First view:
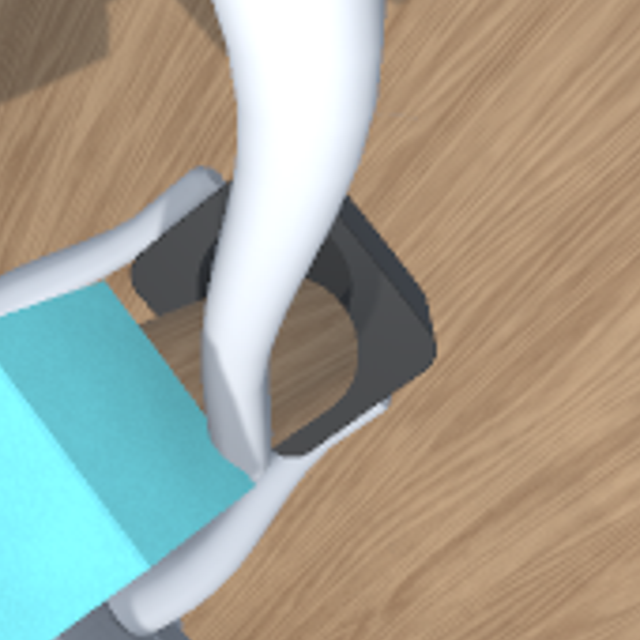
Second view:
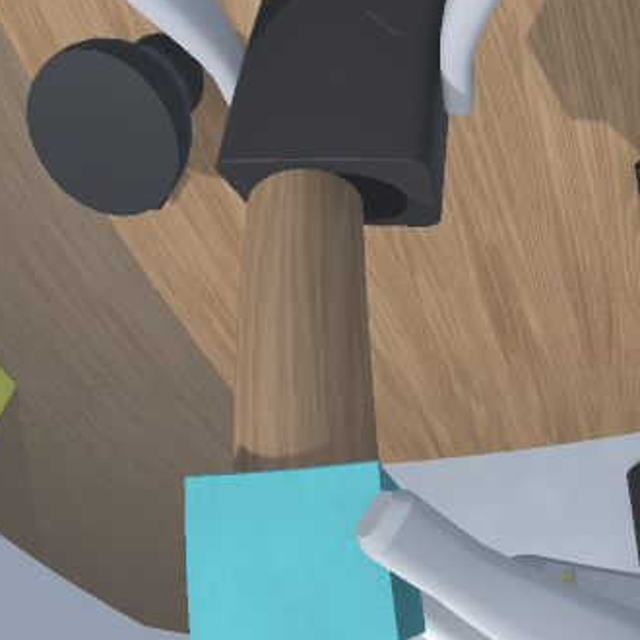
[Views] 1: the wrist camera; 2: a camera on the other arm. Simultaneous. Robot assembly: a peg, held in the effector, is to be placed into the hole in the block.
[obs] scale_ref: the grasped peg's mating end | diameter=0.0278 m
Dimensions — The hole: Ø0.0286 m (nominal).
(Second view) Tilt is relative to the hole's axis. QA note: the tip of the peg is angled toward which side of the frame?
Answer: Left
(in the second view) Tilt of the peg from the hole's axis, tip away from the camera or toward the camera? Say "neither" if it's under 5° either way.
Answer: away
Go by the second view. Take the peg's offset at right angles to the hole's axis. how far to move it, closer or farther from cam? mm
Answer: farther, 1.2 mm
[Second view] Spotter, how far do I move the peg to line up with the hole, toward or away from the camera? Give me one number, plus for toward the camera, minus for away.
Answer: -1.2 mm
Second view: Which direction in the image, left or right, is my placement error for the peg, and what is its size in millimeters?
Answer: Left, 10.8 mm
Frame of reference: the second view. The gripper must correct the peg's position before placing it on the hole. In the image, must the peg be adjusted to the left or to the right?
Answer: To the right
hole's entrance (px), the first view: [273, 288]
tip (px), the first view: [286, 347]
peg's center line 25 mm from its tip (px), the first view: [227, 378]
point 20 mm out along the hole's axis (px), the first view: [263, 306]
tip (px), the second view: [305, 208]
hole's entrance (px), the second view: [351, 199]
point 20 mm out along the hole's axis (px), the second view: [341, 278]
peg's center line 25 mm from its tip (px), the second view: [302, 300]
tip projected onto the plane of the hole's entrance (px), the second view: [307, 191]
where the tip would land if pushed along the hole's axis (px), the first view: [288, 342]
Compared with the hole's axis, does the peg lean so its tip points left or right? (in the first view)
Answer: right
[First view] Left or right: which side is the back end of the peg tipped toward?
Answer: Left
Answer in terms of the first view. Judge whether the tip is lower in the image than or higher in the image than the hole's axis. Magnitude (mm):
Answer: 10.6 mm lower
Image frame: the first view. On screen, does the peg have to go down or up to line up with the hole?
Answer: Up
